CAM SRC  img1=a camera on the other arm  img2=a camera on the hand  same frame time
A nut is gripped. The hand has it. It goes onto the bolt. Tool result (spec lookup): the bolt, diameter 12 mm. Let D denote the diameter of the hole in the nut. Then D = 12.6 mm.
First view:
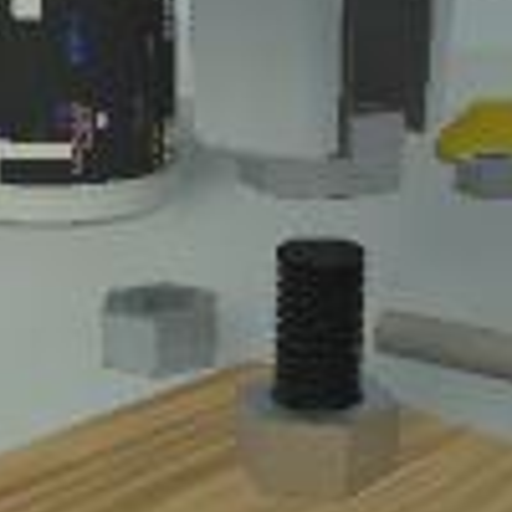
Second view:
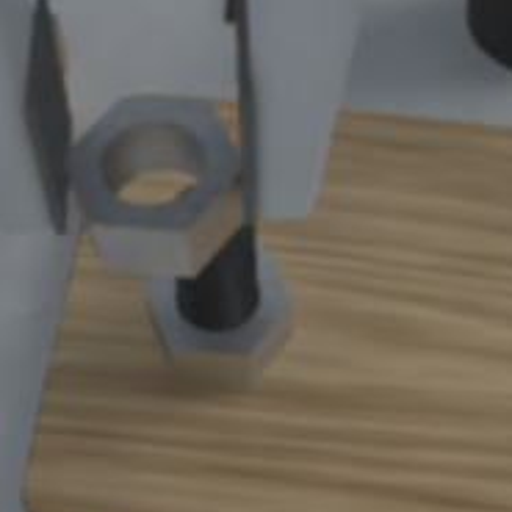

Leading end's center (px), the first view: (318, 184)
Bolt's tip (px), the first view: (321, 247)
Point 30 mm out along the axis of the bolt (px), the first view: (328, 12)
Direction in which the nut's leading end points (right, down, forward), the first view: [-0.03, 0.98, 0.20]
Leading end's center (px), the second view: (161, 210)
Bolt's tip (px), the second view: (210, 213)
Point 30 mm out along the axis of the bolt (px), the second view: (198, 54)
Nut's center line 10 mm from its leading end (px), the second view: (152, 162)
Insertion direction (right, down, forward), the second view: [-0.02, 0.43, 0.90]
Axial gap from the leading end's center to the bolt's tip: 6.8 mm
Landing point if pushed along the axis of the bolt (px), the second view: (165, 241)
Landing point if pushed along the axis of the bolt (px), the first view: (317, 233)

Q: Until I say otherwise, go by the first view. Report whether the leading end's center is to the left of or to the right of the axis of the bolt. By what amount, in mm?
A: Left, 0.6 mm

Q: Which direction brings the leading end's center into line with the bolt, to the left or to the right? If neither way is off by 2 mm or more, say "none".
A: none

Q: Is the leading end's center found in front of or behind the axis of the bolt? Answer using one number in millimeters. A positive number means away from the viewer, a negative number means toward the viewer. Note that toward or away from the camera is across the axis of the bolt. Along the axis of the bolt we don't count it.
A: +7.2

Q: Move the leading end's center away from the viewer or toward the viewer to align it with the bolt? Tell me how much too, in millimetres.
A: Toward, 7.2 mm

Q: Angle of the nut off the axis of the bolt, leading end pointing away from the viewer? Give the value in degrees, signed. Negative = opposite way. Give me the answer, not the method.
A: -2
